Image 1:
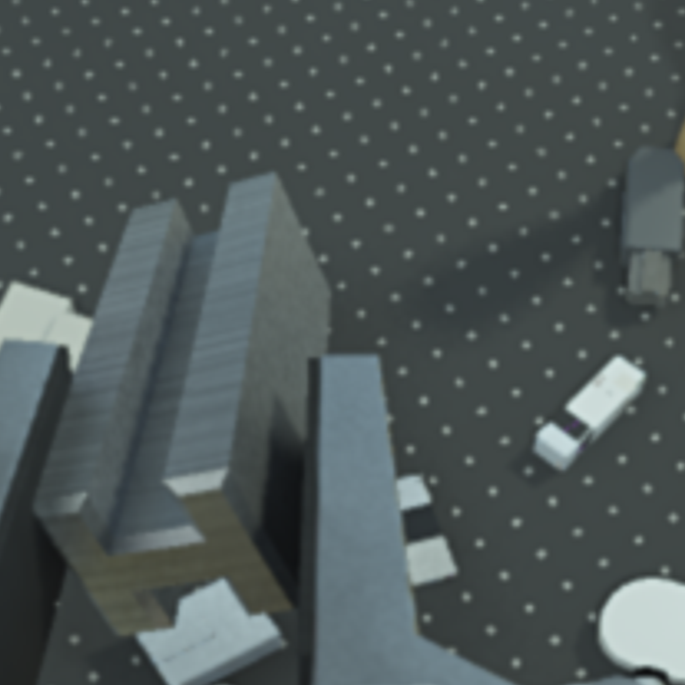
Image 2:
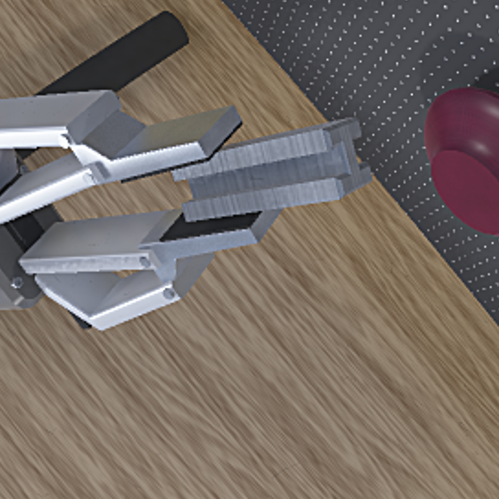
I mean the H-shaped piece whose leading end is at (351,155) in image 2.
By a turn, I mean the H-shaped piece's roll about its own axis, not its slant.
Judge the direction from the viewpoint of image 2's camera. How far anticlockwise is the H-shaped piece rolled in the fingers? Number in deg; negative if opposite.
-20
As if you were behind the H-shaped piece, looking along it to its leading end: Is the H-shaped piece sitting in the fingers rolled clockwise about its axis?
No
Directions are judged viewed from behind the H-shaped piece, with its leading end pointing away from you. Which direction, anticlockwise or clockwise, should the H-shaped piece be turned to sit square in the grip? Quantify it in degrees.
Clockwise, 20 degrees
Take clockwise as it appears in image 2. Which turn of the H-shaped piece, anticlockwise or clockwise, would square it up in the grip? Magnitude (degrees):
Anticlockwise, 20 degrees
